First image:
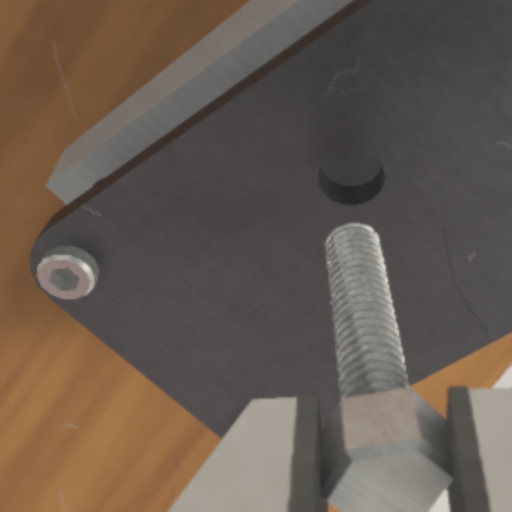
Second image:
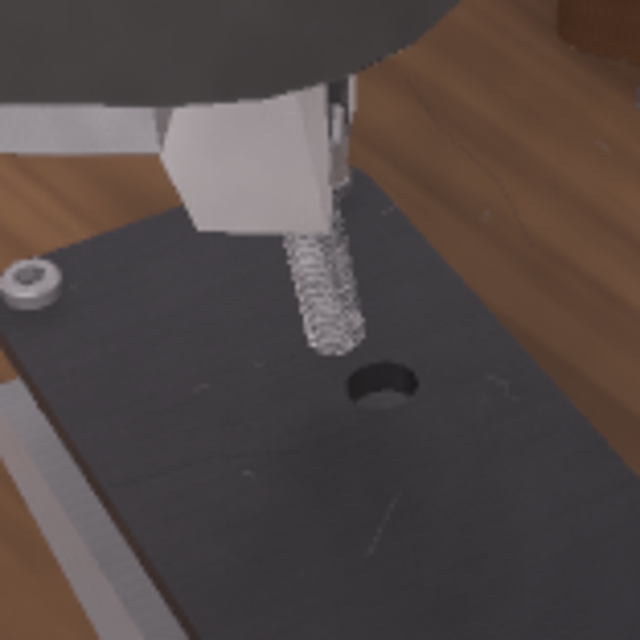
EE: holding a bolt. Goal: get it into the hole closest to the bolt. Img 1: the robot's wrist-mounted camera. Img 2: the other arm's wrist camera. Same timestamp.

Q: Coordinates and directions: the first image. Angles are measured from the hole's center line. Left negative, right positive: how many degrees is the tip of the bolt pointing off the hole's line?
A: -6°
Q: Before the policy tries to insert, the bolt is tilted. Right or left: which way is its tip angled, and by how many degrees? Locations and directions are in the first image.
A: Left, 6 degrees
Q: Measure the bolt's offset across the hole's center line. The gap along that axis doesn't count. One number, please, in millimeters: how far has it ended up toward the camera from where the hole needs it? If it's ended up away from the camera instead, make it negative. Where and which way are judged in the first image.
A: -4 mm
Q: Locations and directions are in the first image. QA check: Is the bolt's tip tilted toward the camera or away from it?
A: The tip is tilted 3° toward the camera.
